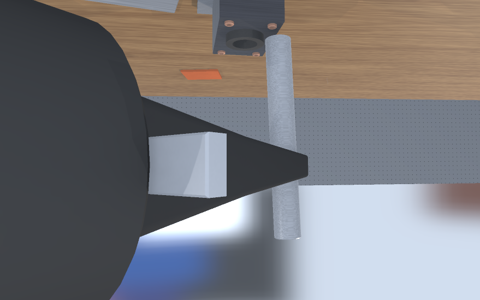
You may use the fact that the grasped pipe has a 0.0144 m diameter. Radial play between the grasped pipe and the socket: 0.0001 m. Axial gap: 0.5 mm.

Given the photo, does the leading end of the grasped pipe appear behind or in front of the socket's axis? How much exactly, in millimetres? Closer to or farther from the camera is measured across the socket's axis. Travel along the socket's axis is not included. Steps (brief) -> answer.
Leading end at [277, 39], socket at [244, 44]
Gap along the axis ≈ 0.5 mm
Pushed straight in, it lands at [277, 38]
Its miss has a component of 4.8 px toward the viewer
Scale that way ≈ 0.63 px/mm
Offset = 4.8 / 0.63 = 7.6 mm
=> In front, 7.6 mm
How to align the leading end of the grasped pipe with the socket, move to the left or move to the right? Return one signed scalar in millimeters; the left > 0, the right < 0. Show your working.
Leading end at [277, 39], socket at [244, 44]
Gap along the axis ≈ 0.5 mm
Pushed straight in, it lands at [277, 38]
Its miss has a component of 33.0 px to the right
Scale that way ≈ 1.74 px/mm
Offset = 33.0 / 1.74 = 19.0 mm
=> +19.0
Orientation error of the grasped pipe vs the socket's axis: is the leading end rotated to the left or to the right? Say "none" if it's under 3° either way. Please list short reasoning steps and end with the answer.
Leading end at [277, 39]
50 mm back along its center line: [282, 128]
If it were straight, that would be at [278, 128]
The difference has a component of 3.3 px to the right
At about 1.81 px/mm, that's 3.3 / 1.81 = 1.8 mm
Its rear end leans asin(1.8 / 50) = 2° that way, so its leading end points to the left
=> none
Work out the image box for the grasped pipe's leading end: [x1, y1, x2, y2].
[265, 34, 290, 44]
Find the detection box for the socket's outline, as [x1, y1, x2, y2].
[232, 39, 257, 48]
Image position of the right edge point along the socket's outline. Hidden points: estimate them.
[257, 44]
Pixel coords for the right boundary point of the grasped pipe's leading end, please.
[290, 39]
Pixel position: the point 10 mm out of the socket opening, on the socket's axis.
[245, 61]
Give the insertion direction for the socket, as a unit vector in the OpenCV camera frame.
[-0.01, -1.00, 0.04]
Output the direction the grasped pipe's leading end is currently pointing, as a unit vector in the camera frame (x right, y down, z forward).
[-0.04, -1.00, 0.07]
